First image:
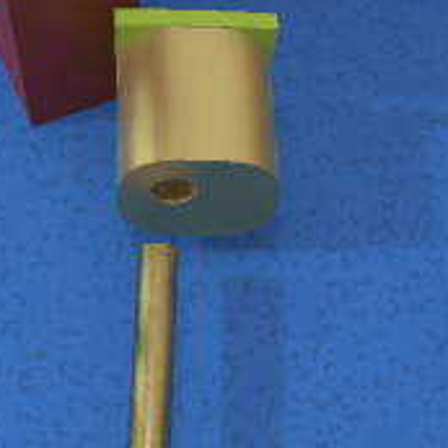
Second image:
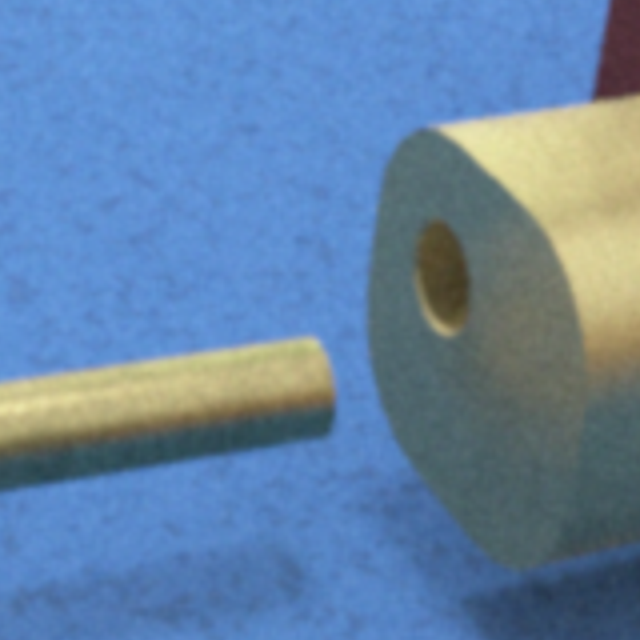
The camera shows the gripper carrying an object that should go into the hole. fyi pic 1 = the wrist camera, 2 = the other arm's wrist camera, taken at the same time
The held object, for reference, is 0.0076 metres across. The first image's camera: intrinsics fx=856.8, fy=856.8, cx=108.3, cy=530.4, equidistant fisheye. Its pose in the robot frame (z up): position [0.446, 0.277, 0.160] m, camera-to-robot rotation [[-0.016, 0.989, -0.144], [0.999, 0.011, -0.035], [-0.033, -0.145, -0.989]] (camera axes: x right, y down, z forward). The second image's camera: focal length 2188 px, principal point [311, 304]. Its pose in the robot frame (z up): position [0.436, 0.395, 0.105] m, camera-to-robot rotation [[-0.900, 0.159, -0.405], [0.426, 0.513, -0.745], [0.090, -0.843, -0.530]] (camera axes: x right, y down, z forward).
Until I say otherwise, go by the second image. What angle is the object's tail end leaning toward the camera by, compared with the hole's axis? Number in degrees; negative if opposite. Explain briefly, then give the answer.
If it were straight, the object would be seen about 66° from end-on
It's seen about 68° from end-on
Its tail end leans 68 - 66 = 2° away from the camera, so its leading end points toward the camera
Answer: -2
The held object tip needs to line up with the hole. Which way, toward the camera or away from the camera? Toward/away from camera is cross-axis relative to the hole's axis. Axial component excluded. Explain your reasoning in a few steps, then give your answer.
The second image: leading end at [314, 387], hole at [441, 276]
The first image: leading end at [158, 252], hole at [173, 191]
Let g be the gap along the axis, d the offset away from the second image's camera, and s the offset downward in the second image
s ≈ 6.2 mm
In the second image it looks 10.4 mm out along the axis: 0.89 g + 0.46 d - 0.01 s = 10.4
In the first image it looks -3.0 mm across the axis (right is positive): -0.83 d + 0.56 s = -3.0
Solving: g = 7.7 mm, d = 7.8 mm
Answer: toward
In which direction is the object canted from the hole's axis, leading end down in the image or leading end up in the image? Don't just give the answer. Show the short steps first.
Leading end at [314, 387]
20 mm back along its center line: [50, 429]
If it were straight, that would be at [53, 438]
The difference has a component of 9.1 px up in the image
At about 14.49 px/mm, that's 9.1 / 14.49 = 0.6 mm
Its tail end leans asin(0.6 / 20) = 2° that way, so its leading end points down in the image
Answer: down
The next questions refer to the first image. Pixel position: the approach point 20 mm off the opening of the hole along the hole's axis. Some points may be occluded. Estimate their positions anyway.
[174, 290]
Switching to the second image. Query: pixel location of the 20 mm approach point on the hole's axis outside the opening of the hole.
[180, 322]
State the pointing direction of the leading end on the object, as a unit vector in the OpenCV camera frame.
[0.92, -0.13, 0.38]
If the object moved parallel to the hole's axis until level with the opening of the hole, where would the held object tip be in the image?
[409, 369]
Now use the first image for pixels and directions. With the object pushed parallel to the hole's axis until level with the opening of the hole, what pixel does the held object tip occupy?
[158, 216]
